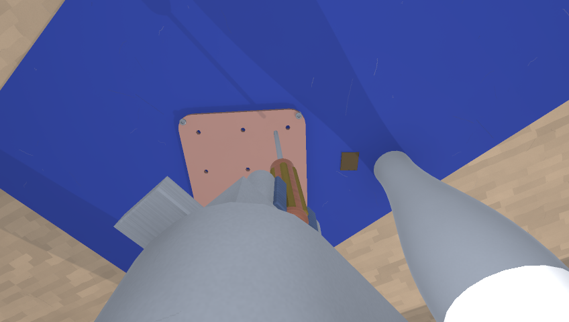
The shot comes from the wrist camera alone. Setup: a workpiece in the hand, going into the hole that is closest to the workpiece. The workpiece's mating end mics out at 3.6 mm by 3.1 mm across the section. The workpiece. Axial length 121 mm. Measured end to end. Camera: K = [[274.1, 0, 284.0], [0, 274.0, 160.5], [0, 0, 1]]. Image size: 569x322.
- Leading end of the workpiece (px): [275, 132]
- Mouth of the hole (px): [287, 127]
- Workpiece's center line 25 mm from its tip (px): [277, 143]
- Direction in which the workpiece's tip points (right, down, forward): [-0.09, -0.43, 0.90]
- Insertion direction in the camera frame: [0.00, -0.42, 0.91]
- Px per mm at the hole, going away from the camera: 1.1
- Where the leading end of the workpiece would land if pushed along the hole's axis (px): [276, 128]

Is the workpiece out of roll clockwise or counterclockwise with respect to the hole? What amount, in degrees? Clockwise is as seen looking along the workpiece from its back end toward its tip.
Hard to tell from this view: somewhere between 3 degrees counterclockwise and 61 degrees counterclockwise. I'd look again from closer, or from another side.

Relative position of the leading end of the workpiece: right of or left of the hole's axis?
Left

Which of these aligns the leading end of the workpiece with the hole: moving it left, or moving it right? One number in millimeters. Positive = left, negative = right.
-10.0

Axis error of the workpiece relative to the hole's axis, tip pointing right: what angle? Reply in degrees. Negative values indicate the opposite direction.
-5

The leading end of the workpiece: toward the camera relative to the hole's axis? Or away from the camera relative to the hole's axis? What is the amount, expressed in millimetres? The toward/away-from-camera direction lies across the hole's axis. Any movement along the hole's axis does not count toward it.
Away, 1.2 mm

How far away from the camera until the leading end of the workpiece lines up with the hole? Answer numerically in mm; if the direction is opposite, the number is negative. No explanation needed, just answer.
-1.2
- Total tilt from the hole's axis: 5 degrees
